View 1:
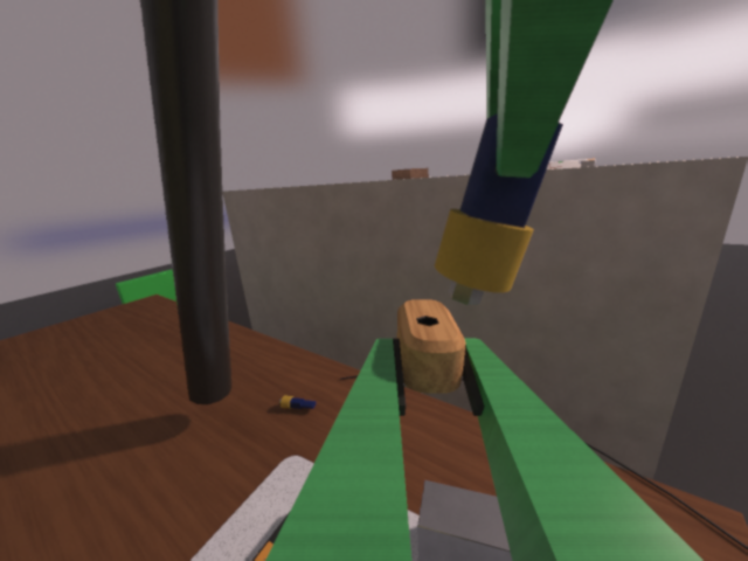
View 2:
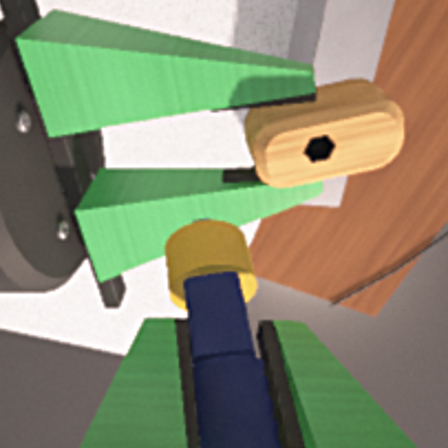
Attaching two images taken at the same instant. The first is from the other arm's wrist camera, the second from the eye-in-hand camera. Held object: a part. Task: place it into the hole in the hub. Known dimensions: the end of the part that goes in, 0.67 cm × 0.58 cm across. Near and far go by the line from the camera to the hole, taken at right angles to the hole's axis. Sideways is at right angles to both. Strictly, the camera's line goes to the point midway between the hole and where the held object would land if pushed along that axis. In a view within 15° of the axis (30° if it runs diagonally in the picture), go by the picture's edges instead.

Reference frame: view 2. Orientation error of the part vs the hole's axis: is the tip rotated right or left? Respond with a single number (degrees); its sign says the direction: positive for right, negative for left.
+4
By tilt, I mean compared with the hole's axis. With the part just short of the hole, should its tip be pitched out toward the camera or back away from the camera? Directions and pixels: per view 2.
Back away from the camera
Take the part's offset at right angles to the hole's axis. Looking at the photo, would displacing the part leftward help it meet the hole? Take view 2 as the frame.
No
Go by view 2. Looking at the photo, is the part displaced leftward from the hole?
Yes
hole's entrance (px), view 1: (427, 320)
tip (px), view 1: (463, 298)
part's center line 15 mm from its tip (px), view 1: (487, 226)
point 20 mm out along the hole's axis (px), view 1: (431, 260)
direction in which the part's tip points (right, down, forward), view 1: [-0.20, 0.92, 0.35]
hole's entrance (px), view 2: (319, 149)
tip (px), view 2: (202, 227)
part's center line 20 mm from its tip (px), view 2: (215, 305)
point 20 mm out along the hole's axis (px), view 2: (348, 193)
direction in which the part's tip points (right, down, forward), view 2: [-0.03, -0.68, 0.73]
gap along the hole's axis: 20.0 mm
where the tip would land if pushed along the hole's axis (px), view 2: (192, 180)
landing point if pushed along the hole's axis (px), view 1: (455, 381)
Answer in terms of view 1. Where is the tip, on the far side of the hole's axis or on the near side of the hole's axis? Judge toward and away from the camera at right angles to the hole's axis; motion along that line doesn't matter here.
near side
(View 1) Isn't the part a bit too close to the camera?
Yes
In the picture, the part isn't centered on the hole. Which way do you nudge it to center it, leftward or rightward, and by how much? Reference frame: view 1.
Leftward, 8.3 mm
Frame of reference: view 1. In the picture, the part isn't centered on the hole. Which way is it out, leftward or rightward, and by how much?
Rightward, 8.3 mm
